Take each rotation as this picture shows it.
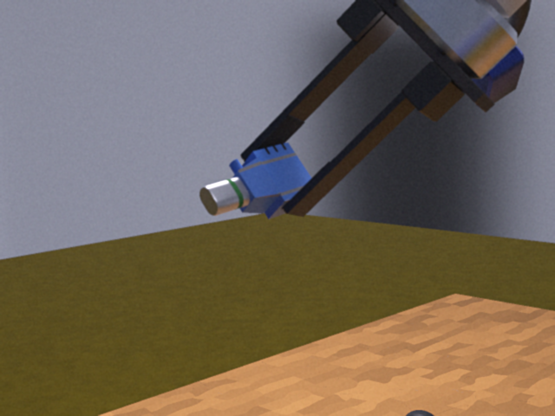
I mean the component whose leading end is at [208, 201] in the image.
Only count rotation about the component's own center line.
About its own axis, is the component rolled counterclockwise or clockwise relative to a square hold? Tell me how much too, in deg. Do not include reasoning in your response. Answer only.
8.2° clockwise
